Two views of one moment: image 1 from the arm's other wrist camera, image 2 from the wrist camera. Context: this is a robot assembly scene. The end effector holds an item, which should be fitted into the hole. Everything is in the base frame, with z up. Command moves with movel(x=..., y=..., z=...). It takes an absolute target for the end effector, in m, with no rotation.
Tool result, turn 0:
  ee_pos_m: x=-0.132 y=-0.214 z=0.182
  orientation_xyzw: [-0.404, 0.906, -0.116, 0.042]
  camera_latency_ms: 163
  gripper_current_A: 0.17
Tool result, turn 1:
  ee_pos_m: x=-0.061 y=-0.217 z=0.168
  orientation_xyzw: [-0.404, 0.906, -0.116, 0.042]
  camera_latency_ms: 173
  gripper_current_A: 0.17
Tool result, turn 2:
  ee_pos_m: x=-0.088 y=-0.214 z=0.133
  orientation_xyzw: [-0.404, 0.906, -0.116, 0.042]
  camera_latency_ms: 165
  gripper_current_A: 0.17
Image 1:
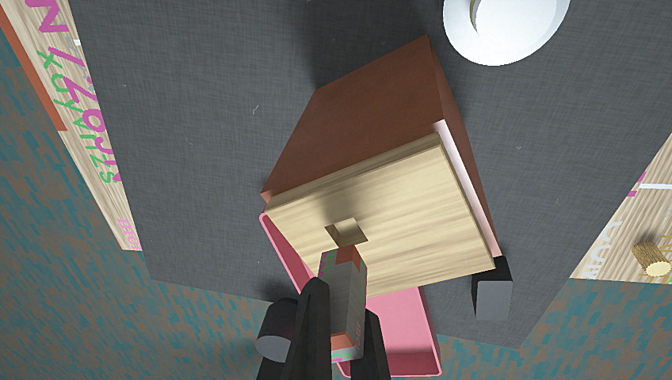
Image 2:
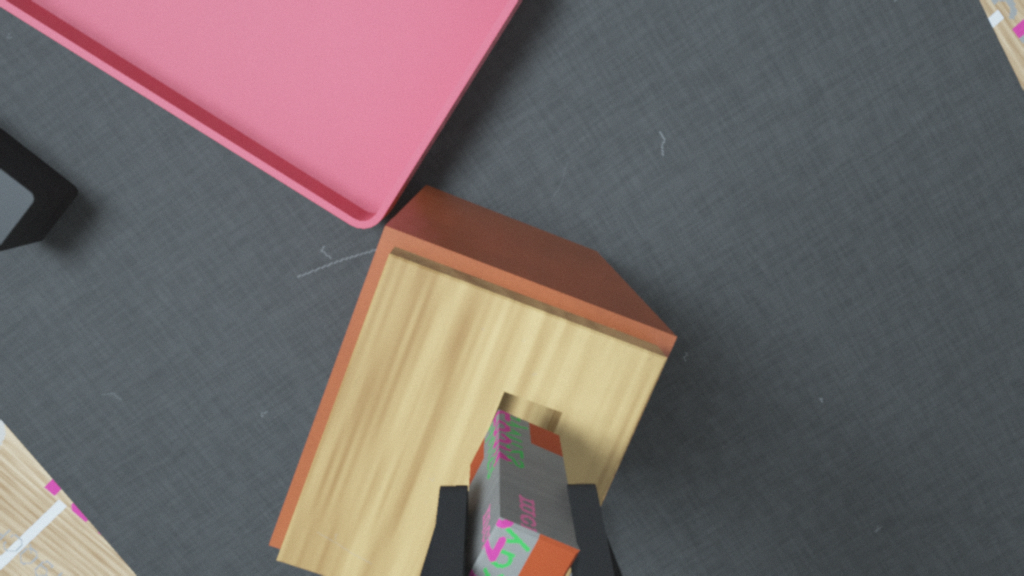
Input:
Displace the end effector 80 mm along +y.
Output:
movel(x=-0.088, y=-0.134, z=0.133)
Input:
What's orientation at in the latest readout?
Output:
[-0.404, 0.906, -0.116, 0.042]
